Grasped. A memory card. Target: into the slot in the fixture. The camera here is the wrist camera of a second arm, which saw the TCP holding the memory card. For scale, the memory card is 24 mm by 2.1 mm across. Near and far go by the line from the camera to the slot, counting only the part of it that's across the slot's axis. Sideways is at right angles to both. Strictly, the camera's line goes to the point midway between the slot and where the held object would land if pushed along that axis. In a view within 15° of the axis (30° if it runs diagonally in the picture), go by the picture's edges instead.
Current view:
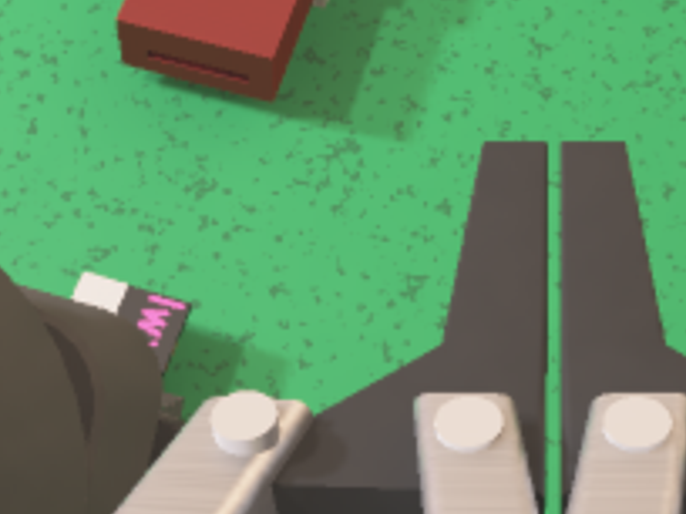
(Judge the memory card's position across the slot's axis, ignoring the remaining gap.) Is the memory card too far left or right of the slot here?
right
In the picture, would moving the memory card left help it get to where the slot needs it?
Yes
